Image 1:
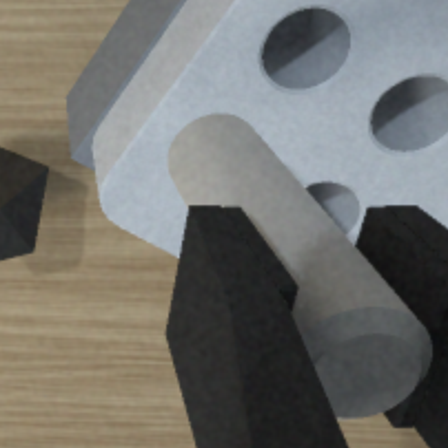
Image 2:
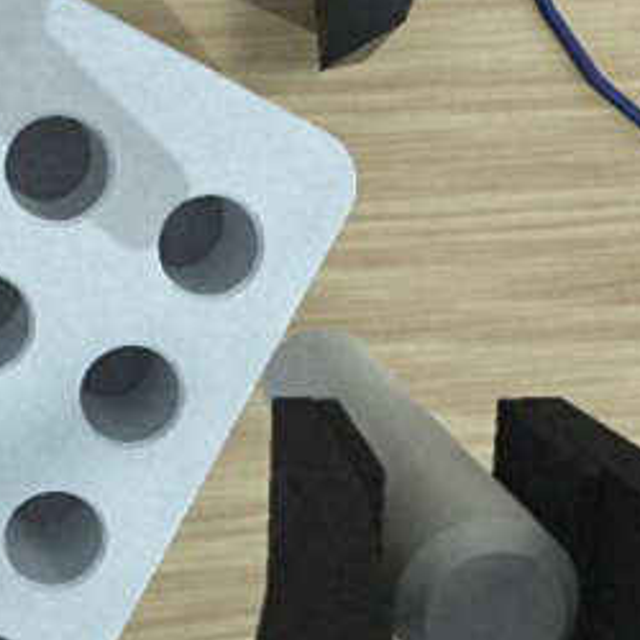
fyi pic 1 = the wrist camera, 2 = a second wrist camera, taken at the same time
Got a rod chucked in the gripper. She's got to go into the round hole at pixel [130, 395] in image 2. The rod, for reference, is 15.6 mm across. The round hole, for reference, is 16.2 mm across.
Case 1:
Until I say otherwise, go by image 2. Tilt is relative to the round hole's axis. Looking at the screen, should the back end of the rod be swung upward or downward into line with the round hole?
upward

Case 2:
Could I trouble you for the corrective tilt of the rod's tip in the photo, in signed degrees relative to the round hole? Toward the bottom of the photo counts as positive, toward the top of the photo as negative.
+2°

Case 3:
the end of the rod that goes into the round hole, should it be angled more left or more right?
left

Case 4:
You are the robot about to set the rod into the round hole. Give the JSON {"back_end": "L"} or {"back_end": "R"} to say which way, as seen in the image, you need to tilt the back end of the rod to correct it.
{"back_end": "R"}

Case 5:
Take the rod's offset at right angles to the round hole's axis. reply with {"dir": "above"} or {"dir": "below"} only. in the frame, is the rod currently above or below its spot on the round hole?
{"dir": "above"}

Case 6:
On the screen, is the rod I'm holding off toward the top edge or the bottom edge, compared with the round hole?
top

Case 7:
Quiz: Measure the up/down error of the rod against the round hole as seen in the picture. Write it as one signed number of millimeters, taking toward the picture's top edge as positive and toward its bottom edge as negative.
+10.1 mm

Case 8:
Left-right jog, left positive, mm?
21.5 mm

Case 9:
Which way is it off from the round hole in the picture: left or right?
Right

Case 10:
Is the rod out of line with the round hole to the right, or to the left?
right
